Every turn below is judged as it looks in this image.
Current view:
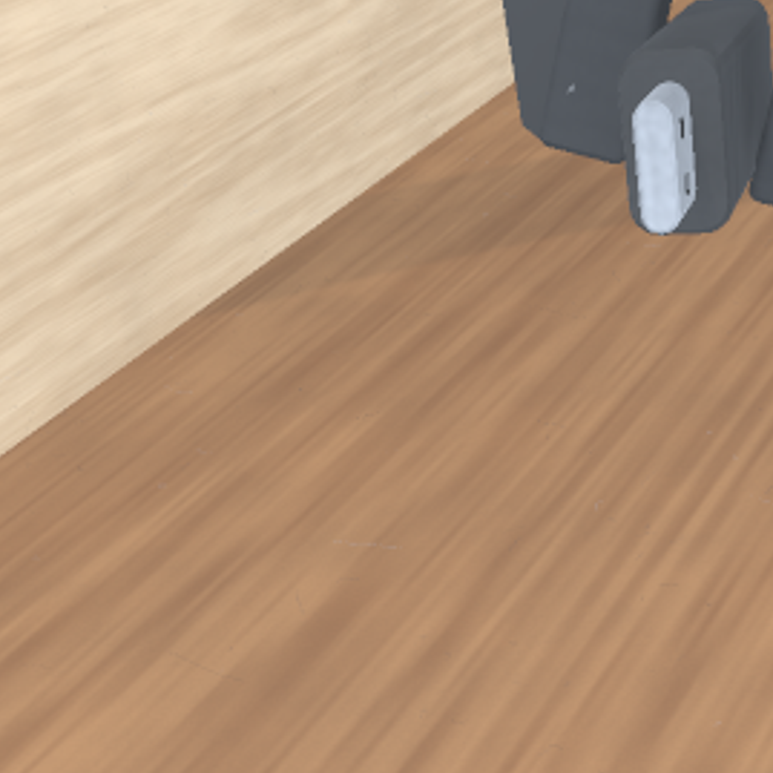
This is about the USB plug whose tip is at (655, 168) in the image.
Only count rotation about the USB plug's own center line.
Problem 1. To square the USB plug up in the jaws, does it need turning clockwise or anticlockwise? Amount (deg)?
17.8 degrees clockwise
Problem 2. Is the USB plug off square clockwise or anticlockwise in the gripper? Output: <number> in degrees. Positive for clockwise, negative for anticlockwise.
-17.8
